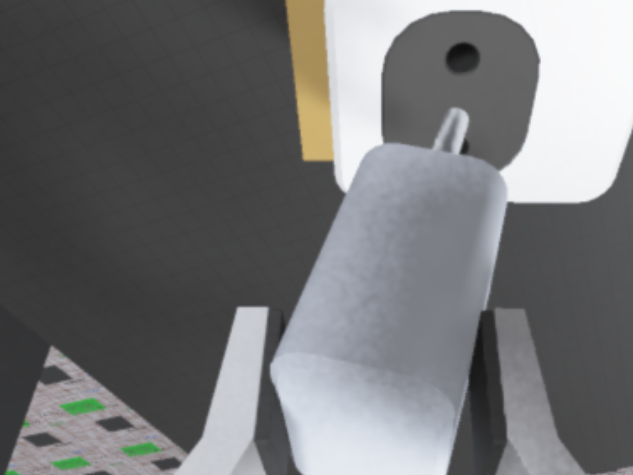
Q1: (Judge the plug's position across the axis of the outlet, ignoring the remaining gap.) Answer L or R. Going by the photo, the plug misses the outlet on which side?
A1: L
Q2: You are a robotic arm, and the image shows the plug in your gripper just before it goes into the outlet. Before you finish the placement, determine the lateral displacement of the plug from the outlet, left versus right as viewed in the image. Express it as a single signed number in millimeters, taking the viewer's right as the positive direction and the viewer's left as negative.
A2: -2.0 mm
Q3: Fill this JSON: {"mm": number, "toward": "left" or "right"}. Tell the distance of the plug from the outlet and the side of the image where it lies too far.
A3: {"mm": 2.0, "toward": "left"}
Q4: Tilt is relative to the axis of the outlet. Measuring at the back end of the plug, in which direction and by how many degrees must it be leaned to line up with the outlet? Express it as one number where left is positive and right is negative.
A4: -15°
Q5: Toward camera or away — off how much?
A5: 1.1 mm away from the camera.
